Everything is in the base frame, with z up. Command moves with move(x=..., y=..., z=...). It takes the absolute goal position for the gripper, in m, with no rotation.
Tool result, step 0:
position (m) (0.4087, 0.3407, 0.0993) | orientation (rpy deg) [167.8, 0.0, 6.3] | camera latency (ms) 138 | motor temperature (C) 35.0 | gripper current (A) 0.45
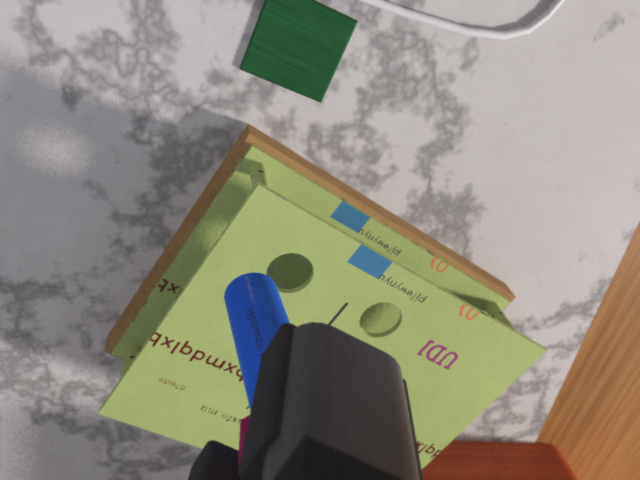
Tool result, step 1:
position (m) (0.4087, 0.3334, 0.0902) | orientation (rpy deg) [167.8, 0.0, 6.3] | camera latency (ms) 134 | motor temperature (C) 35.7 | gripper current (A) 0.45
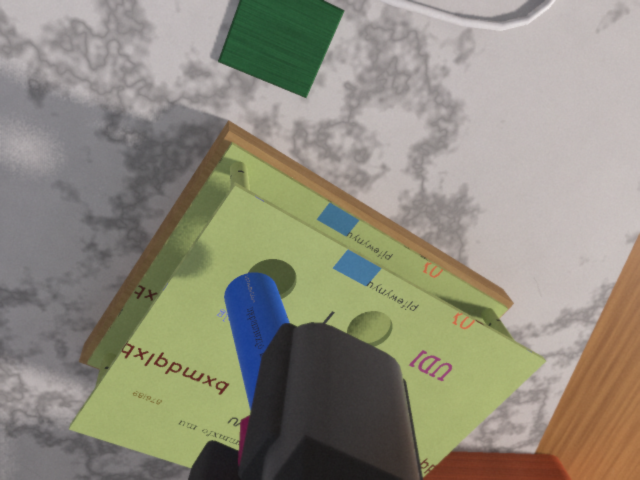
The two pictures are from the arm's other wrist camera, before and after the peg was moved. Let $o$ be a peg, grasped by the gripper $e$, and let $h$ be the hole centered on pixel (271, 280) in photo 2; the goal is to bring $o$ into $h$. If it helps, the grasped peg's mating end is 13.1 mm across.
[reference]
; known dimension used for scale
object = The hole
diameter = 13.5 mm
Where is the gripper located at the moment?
(0.4087, 0.3334, 0.0902)

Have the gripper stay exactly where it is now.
move(x=0.4087, y=0.3334, z=0.0902)

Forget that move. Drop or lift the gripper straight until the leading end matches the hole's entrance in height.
move(x=0.4087, y=0.3334, z=0.0802)
